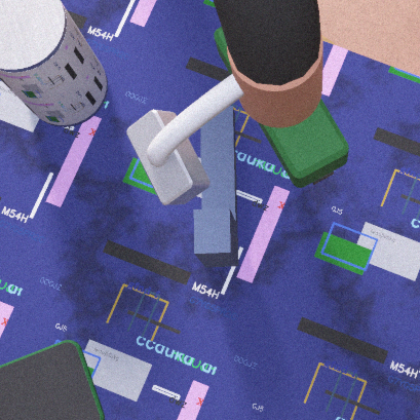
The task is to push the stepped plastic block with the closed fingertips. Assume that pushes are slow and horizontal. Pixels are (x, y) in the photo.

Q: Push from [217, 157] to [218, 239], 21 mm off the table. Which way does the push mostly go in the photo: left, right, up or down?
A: down

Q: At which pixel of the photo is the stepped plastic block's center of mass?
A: [217, 205]

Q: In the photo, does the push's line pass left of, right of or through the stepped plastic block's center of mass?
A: Through it

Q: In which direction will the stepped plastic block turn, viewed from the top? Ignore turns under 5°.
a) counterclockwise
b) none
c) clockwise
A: b
